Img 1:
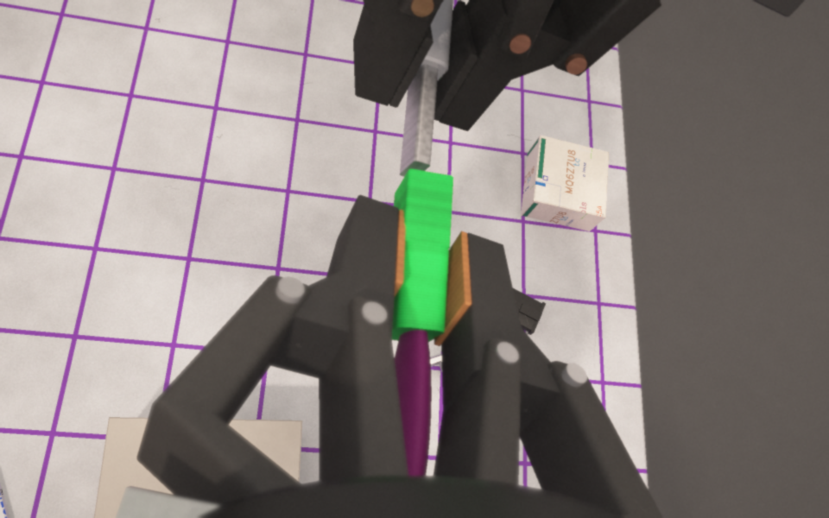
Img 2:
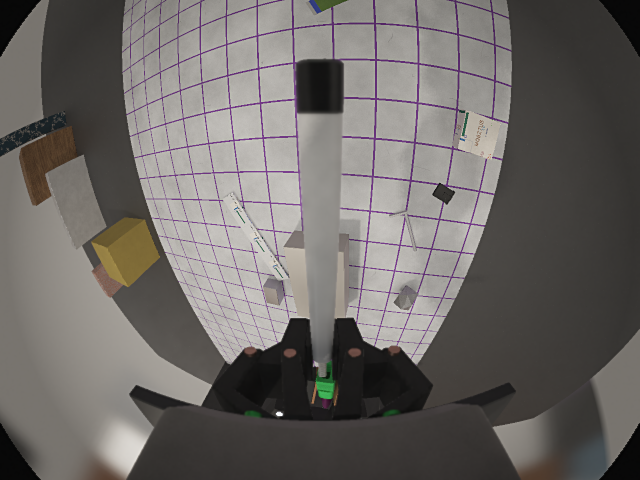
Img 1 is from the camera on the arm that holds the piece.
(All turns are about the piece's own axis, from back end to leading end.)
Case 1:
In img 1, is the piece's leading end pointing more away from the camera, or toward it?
Away

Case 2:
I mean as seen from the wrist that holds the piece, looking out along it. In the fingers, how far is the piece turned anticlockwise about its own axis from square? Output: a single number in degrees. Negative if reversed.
+6
